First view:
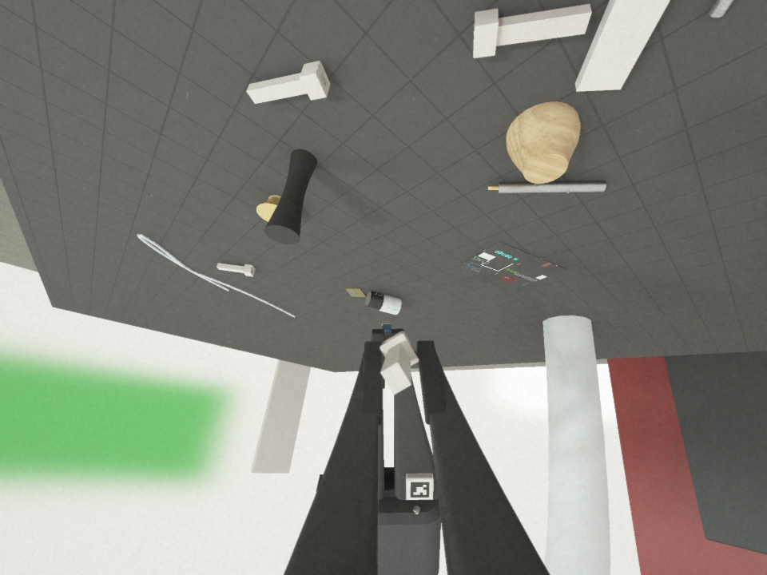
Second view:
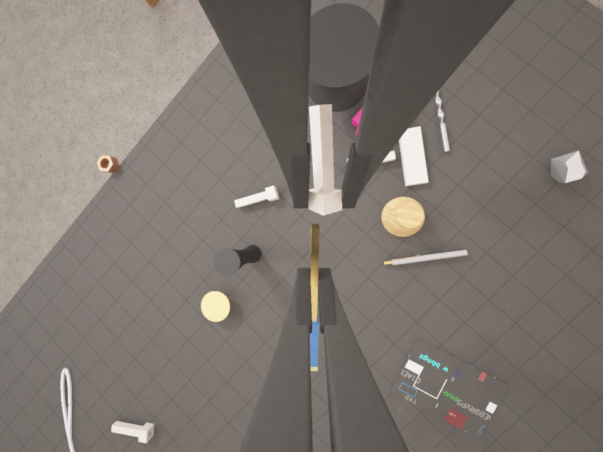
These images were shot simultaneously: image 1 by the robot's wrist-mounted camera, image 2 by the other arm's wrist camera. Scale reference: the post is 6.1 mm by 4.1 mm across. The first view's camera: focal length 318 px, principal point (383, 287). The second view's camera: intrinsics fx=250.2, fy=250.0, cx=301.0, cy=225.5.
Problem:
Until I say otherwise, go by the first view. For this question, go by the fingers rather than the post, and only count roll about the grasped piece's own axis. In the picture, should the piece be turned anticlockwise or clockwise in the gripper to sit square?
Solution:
clockwise
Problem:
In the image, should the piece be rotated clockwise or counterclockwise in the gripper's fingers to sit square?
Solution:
clockwise
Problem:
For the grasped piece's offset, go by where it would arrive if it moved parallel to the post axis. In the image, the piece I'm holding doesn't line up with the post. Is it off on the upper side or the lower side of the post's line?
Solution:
upper
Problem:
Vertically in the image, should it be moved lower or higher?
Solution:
Lower
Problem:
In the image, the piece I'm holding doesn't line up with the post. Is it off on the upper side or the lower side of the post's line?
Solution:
upper
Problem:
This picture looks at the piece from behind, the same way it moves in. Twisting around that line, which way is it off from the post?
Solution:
Counterclockwise.
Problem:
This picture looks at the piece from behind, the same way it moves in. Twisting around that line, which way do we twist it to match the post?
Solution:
Clockwise.
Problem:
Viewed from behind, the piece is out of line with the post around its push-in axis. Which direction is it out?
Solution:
Counterclockwise
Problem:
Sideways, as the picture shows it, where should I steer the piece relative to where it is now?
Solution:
Further left
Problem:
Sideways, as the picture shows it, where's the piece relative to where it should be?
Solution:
Too far right
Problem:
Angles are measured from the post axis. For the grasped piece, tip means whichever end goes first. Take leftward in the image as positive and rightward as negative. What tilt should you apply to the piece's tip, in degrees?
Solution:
5°
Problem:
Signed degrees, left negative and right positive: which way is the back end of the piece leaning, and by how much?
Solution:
-5°
